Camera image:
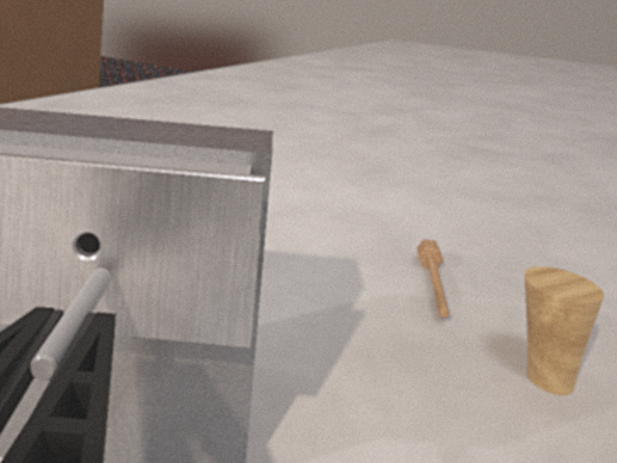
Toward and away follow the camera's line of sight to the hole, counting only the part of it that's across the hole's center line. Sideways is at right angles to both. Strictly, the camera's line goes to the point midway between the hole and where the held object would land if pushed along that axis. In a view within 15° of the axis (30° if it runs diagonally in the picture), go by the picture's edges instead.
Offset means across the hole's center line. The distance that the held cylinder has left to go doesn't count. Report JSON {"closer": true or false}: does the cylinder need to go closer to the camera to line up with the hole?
{"closer": true}
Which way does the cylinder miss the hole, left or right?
right
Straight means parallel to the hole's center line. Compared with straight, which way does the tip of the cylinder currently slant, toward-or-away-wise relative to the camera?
Away from the camera
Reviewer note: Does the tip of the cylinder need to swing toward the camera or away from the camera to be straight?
The tip needs to swing 2° toward the camera.
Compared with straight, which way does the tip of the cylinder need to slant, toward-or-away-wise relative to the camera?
Toward the camera
